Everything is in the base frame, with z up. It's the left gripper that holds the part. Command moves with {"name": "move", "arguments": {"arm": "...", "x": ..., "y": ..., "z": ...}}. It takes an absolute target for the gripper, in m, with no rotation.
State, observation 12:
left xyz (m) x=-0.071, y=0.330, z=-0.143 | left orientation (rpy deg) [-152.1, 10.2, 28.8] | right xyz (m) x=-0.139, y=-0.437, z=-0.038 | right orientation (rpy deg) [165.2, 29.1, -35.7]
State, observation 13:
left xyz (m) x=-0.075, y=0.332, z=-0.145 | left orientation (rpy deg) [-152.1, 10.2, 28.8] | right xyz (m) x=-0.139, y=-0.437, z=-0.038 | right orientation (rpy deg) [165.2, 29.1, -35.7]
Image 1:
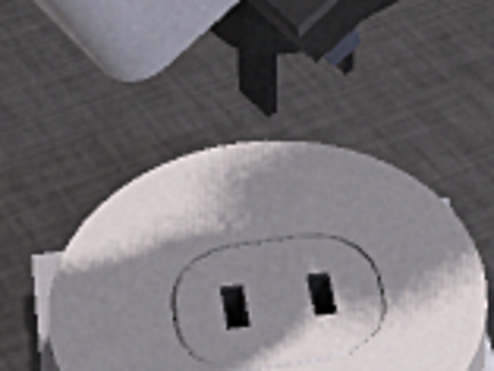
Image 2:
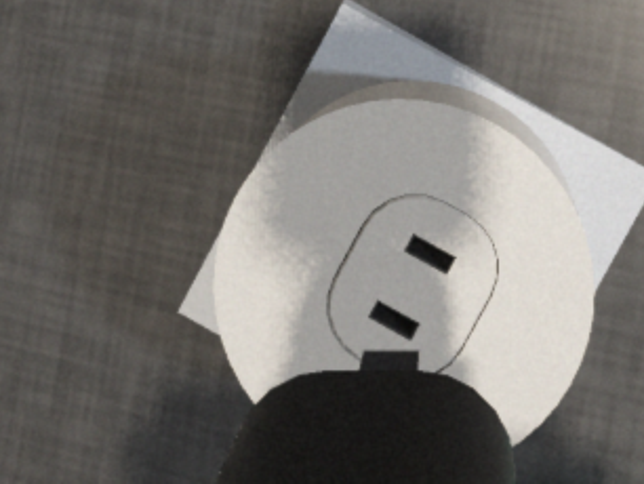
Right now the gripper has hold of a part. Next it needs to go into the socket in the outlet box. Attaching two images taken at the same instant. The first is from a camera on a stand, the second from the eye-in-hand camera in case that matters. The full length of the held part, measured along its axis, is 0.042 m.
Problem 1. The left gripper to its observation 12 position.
{"name": "move", "arguments": {"arm": "left", "x": -0.071, "y": 0.330, "z": -0.143}}
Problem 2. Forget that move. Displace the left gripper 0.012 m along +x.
{"name": "move", "arguments": {"arm": "left", "x": -0.063, "y": 0.332, "z": -0.145}}
